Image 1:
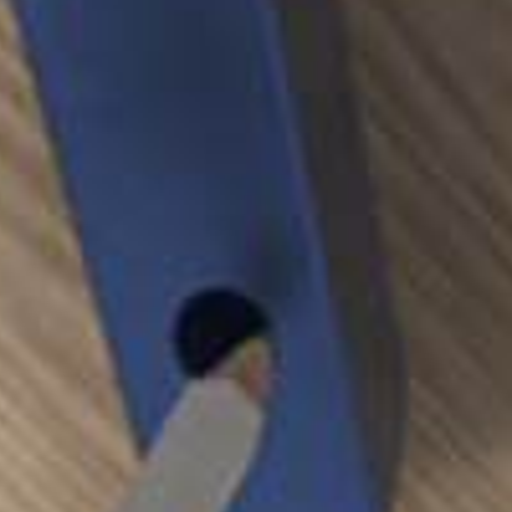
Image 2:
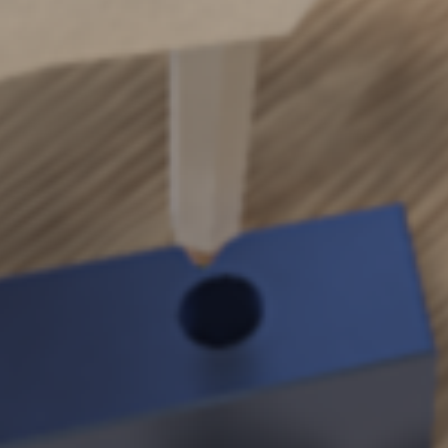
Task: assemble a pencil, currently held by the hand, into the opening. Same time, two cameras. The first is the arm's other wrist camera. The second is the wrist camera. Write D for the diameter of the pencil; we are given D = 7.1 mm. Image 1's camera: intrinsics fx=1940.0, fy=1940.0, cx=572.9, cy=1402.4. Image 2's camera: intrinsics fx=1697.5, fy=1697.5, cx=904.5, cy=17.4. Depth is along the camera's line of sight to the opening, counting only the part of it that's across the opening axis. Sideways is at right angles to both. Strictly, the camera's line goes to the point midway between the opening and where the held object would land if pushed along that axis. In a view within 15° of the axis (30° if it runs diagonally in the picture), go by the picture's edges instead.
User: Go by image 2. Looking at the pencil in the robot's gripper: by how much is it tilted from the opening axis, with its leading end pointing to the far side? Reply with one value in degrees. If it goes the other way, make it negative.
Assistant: 9.7
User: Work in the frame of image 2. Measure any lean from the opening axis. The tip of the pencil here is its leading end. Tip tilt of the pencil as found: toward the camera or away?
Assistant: As found, the tip is tilted 9.7° away from the camera.
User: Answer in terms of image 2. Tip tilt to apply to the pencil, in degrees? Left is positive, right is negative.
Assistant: -3.8°
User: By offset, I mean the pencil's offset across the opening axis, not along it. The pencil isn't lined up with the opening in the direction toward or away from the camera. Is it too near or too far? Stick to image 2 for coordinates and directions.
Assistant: Too far
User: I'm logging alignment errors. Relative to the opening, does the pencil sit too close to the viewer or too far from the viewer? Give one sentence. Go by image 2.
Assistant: It sits too far from the viewer.
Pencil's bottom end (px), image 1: (270, 331)
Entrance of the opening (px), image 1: (224, 344)
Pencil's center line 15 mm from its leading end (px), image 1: (225, 413)
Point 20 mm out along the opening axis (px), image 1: (194, 432)
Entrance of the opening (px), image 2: (221, 311)
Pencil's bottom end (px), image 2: (202, 266)
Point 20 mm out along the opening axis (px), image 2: (207, 231)
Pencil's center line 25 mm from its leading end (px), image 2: (206, 193)
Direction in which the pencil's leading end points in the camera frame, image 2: [-0.36, 0.42, 0.83]
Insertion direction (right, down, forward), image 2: [-0.25, 0.55, 0.80]
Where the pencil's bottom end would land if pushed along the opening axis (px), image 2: (204, 276)
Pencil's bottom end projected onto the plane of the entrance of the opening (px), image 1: (273, 321)
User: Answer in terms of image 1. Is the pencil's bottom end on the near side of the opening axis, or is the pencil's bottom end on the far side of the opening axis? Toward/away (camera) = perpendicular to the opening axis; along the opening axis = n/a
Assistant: Near side
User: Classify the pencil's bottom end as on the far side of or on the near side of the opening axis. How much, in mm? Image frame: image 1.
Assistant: 3.6 mm to the near side
